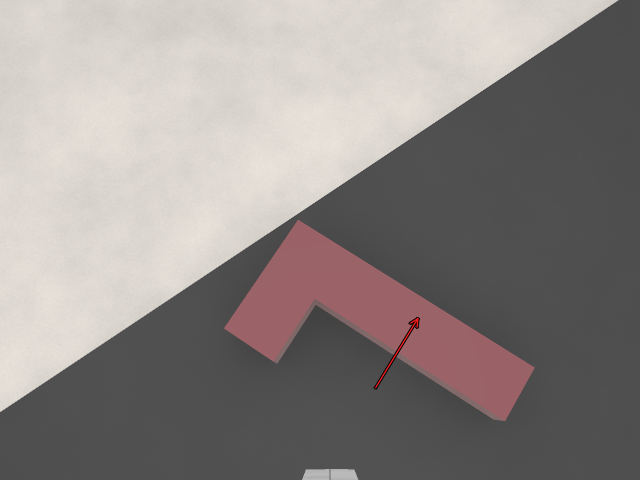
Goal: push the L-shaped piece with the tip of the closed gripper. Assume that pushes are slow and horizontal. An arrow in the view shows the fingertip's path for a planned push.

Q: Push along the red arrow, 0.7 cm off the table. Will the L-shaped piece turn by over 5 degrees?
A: Yes

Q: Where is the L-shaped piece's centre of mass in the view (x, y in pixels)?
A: [368, 318]
